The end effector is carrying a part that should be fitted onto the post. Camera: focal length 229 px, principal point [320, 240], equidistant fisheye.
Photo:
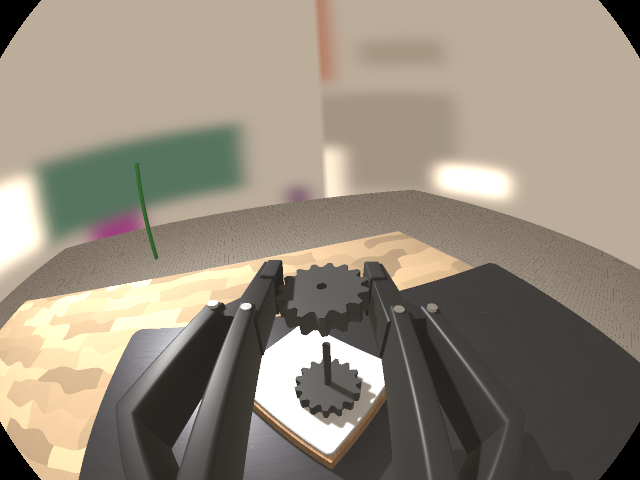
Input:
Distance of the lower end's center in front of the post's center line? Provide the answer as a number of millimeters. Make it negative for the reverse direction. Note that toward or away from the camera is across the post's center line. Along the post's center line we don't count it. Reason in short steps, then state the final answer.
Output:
Lower end at [324, 304], post at [326, 344]
Gap along the axis ≈ 29.1 mm
Pushed straight on, it lands at [326, 340]
Its miss has a component of 4.5 px away from the viewer
Scale that way ≈ 1.14 px/mm
Offset = 4.5 / 1.14 = 3.9 mm
Answer: -3.9
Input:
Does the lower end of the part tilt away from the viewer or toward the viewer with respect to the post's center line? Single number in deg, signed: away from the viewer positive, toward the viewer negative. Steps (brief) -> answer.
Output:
Lower end at [324, 304]
10 mm back along its center line: [322, 289]
If it were straight, that would be at [323, 289]
The difference has a component of 0.4 px toward the viewer
At about 1.03 px/mm, that's 0.4 / 1.03 = 0.4 mm
Its tail end leans asin(0.4 / 10) = 2° that way, so its lower end points away from the viewer
Answer: 2
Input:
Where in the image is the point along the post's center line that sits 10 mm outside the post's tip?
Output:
[325, 333]
